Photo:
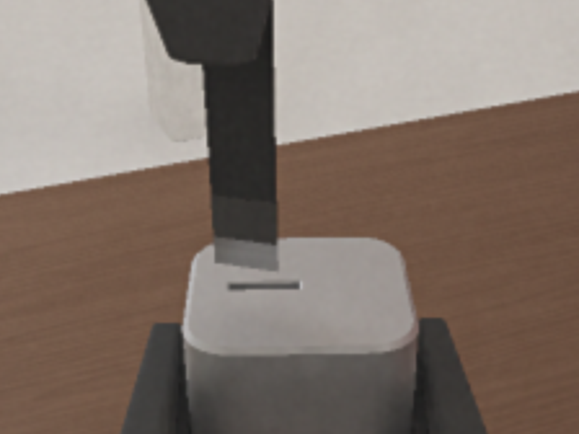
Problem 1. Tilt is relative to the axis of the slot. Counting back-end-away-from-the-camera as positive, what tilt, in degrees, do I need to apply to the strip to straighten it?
7.2 degrees
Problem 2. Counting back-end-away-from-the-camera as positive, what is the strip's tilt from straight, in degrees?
-7.2 degrees
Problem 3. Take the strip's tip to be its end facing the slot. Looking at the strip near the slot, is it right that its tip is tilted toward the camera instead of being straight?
No
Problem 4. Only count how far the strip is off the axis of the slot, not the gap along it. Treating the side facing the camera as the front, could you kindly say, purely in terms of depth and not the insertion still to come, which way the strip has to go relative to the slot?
Toward the back
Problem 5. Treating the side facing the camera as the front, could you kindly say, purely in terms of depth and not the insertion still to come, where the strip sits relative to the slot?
In front of it
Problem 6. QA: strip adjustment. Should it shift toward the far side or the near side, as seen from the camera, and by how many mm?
Far side, 2.9 mm
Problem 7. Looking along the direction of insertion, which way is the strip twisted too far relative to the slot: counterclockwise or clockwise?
clockwise
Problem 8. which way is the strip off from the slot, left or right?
left
